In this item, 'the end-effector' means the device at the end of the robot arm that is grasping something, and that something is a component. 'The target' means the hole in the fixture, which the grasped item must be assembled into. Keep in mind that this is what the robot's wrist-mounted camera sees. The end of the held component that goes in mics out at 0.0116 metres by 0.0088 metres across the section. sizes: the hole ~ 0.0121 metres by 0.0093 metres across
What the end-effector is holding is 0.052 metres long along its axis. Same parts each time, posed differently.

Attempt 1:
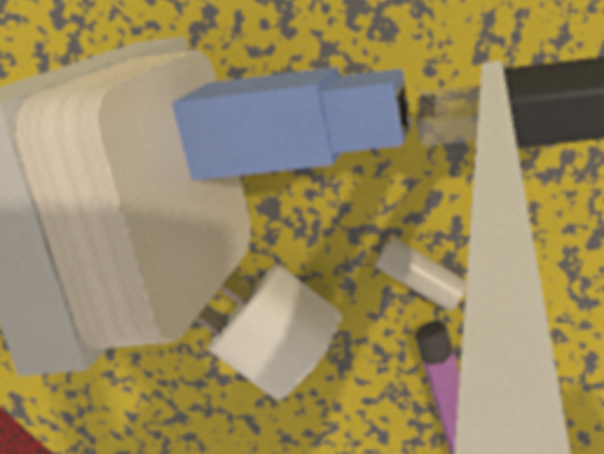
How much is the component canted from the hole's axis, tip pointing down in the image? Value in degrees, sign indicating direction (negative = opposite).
0

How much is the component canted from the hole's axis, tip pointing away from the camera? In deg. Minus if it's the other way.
-1

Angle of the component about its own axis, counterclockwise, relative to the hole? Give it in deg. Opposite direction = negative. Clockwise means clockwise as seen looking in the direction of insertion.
22

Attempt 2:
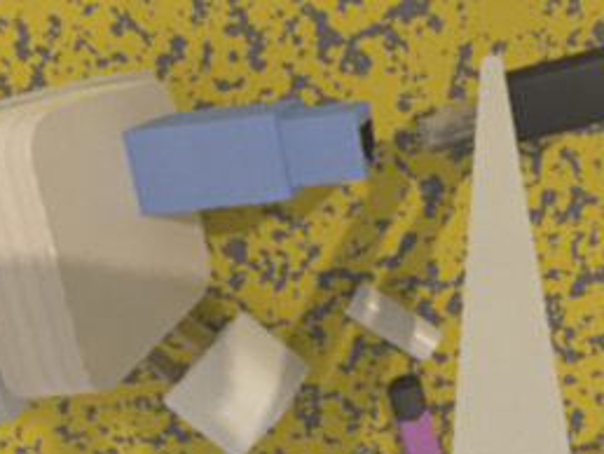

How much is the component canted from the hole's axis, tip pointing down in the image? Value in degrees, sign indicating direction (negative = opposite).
8

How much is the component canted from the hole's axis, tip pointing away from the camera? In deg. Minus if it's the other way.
1

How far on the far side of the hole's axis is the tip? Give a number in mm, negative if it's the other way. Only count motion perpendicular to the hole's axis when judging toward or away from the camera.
5.5

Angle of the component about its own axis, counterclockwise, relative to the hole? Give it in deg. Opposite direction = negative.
2

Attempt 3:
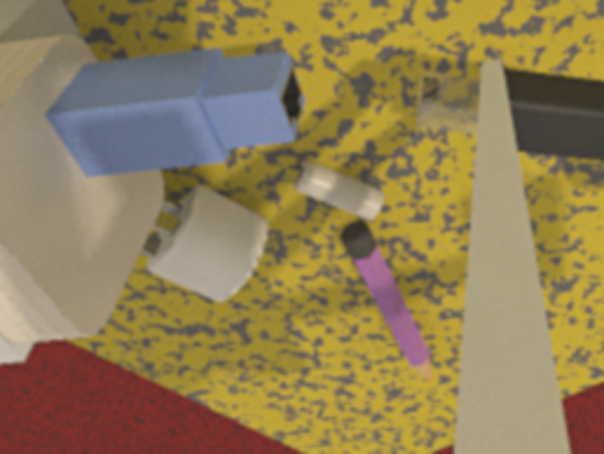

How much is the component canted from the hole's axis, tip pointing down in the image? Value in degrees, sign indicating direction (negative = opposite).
-13

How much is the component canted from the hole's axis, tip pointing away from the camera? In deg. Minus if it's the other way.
-10

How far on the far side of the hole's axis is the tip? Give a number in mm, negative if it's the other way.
-2.1

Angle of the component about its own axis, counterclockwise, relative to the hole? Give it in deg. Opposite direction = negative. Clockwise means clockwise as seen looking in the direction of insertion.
0

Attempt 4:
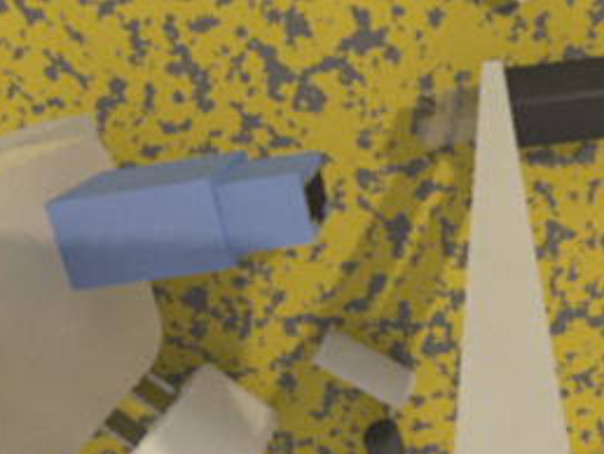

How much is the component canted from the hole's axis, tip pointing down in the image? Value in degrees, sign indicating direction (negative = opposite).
-2

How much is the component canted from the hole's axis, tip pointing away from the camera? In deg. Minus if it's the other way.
0

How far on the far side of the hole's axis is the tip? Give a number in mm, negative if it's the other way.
17.6

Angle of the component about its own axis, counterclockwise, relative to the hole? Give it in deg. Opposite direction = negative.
28

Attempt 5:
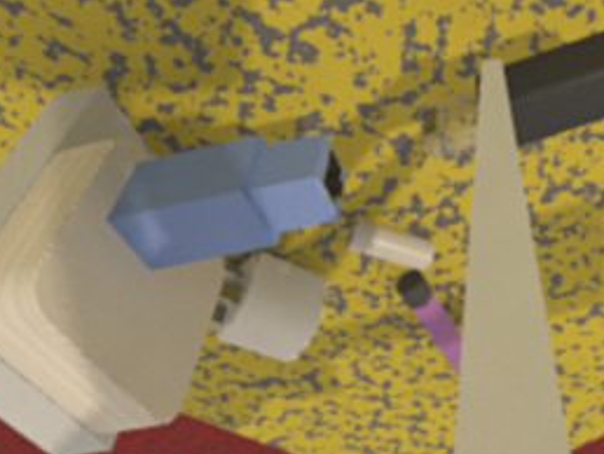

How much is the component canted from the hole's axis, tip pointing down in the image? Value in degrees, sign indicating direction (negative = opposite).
6

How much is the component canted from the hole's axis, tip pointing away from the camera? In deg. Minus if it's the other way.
4

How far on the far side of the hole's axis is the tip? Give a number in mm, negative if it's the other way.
0.4

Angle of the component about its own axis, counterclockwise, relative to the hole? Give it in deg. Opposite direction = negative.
5

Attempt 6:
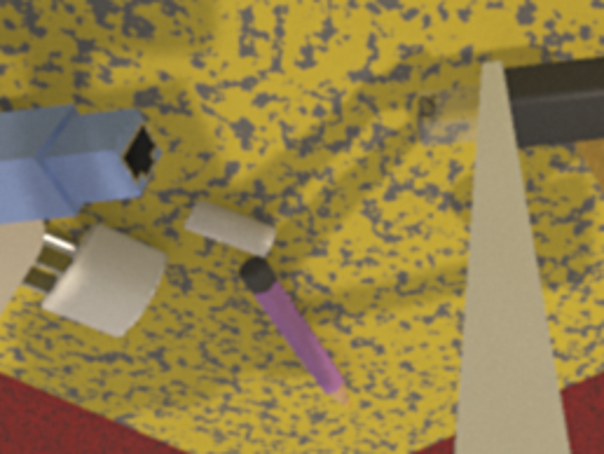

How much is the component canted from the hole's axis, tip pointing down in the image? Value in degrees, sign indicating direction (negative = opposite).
0

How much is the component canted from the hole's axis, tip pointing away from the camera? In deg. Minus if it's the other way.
0

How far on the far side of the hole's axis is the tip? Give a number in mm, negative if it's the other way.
0.0

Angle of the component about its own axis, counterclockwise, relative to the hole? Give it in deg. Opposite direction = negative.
0
